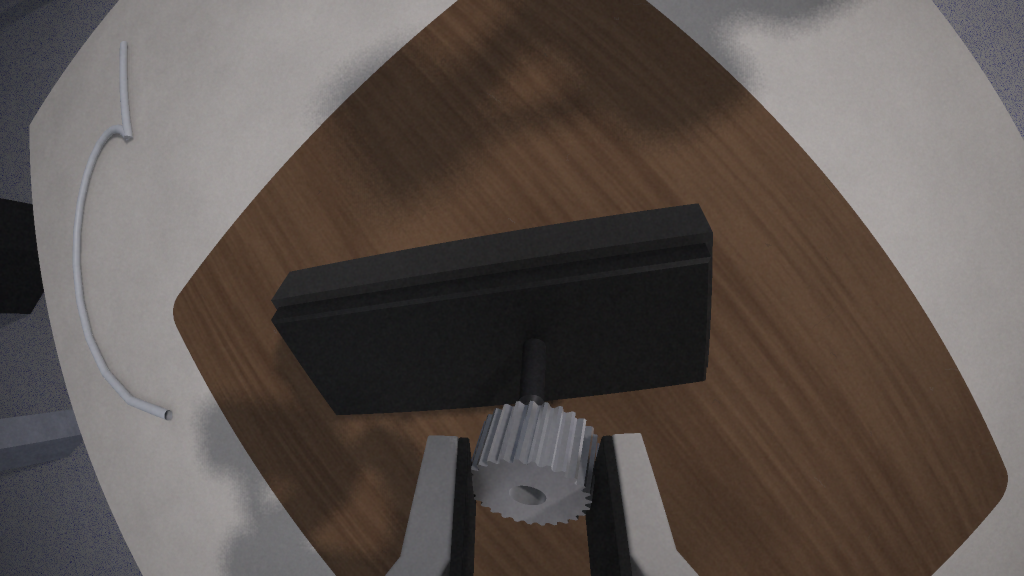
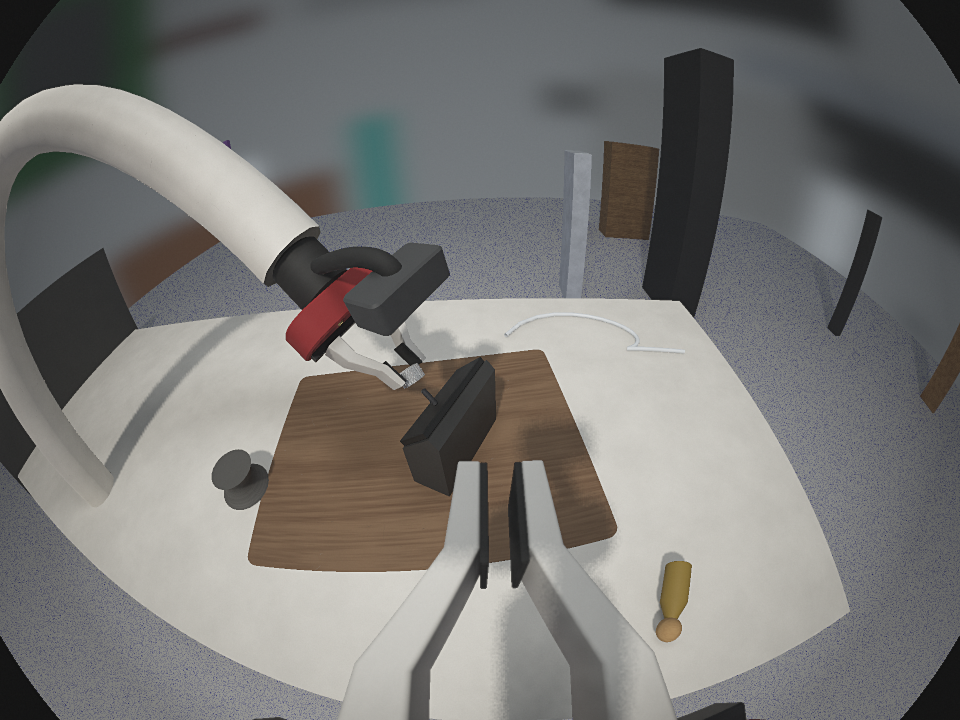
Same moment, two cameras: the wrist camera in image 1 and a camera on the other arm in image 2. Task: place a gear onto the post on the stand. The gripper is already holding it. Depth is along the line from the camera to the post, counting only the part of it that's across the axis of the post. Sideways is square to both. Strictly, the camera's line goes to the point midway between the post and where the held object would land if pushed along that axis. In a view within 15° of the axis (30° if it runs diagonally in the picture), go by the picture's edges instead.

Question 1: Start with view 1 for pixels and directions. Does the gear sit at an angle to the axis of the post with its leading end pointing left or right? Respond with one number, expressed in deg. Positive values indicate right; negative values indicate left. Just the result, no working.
+8

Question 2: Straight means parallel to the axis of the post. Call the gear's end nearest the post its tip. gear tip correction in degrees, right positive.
-8

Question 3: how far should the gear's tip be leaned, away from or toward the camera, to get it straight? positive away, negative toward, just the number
-2°

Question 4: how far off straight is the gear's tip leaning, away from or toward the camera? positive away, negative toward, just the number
+2°

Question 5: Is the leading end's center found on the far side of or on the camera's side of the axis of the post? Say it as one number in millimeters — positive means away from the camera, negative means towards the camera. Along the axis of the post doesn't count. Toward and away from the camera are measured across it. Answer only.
-4

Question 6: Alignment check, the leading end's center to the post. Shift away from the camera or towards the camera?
Away
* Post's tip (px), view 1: (531, 406)
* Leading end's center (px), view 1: (540, 439)
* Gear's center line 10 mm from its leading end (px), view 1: (529, 486)
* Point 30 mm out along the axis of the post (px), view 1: (522, 547)
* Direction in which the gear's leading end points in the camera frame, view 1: [0.22, -0.58, 0.78]
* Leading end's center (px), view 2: (414, 381)
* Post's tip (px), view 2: (422, 389)
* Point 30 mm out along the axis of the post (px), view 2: (399, 363)
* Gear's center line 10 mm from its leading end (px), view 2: (407, 371)
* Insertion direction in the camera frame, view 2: [0.63, 0.74, 0.22]
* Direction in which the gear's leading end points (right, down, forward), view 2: [0.53, 0.83, 0.17]
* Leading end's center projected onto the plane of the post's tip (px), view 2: (423, 390)
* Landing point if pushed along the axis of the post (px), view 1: (542, 393)
